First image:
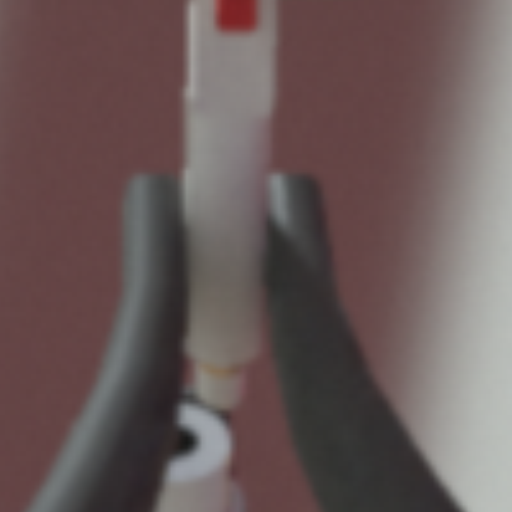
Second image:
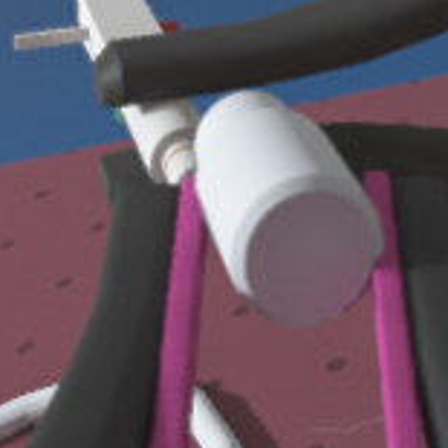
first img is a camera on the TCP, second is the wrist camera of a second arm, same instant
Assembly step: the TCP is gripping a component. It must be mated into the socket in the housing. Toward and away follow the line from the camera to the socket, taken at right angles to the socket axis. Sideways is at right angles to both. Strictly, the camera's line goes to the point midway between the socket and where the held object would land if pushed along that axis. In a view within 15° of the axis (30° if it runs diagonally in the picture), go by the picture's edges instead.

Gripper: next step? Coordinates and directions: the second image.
Move the component 6 mm right and 2 mm towards the camera. Then guide it straight in.
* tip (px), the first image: (220, 393)
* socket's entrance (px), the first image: (174, 441)
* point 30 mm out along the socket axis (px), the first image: (173, 176)
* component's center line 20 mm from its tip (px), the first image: (226, 221)
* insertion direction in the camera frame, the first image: [0.01, 0.82, 0.58]
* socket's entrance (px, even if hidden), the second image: (246, 142)
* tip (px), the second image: (197, 187)
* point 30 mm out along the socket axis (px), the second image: (190, 40)
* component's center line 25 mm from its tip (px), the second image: (151, 96)
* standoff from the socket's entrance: 1 mm
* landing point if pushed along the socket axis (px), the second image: (200, 193)
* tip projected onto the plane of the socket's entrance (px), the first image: (220, 405)
